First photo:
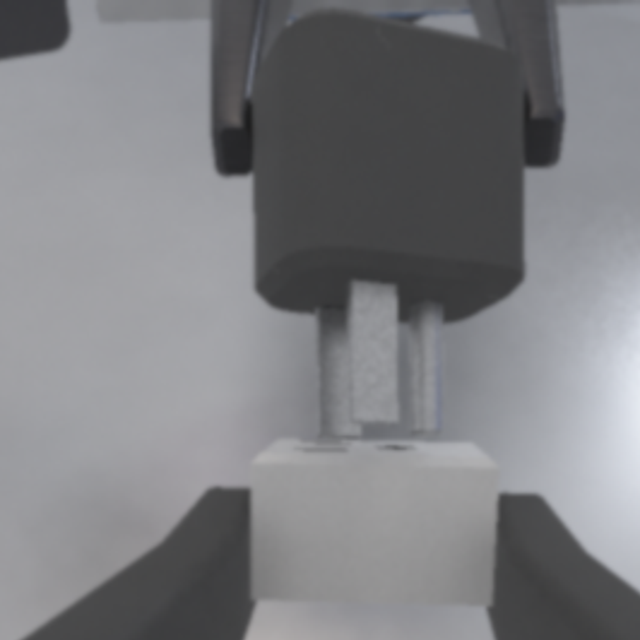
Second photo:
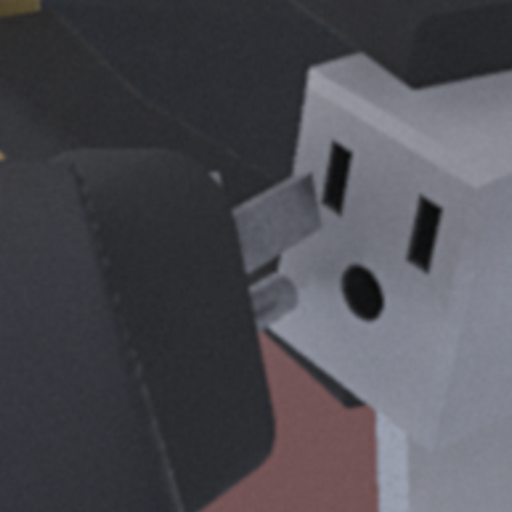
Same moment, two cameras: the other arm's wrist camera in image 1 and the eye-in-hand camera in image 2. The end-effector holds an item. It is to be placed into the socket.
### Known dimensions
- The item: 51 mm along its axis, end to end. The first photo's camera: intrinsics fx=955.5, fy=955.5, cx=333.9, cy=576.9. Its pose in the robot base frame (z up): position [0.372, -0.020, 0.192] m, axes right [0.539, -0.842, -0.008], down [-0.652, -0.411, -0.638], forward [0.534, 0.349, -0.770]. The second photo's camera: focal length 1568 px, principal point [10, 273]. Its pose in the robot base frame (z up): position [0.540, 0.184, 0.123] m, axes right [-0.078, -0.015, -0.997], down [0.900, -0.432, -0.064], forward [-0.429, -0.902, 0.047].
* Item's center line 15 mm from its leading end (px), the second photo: [190, 291]
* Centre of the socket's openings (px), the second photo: [371, 247]
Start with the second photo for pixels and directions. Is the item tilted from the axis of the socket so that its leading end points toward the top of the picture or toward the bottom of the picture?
Up
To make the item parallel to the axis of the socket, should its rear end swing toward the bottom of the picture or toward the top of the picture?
Up
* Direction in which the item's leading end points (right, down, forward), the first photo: [0.01, 1.00, 0.00]
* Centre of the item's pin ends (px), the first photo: [389, 433]
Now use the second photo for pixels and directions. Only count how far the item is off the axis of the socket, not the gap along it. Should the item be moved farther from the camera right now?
No
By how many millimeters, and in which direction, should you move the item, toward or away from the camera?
11.4 mm toward the camera
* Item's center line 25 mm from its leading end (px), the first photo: [387, 254]
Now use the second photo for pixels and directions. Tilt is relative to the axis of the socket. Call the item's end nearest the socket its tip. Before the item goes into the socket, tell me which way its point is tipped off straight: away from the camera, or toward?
Away
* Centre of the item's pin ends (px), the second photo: [274, 242]
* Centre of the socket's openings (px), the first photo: [357, 446]
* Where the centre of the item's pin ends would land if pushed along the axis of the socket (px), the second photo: [293, 234]
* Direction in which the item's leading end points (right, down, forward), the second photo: [0.69, -0.36, 0.63]
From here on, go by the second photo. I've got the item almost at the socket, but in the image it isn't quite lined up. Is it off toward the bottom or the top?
top
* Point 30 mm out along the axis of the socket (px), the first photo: [361, 238]
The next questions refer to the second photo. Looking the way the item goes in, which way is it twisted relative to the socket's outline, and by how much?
Counterclockwise, 23.2°
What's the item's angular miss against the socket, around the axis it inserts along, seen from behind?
23.2 degrees counterclockwise
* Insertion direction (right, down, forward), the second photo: [0.83, -0.29, 0.47]
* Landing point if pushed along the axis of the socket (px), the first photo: [388, 454]
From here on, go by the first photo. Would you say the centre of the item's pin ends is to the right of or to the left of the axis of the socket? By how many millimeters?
4.7 mm right
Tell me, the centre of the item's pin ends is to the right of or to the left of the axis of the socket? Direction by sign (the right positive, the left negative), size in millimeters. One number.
4.7
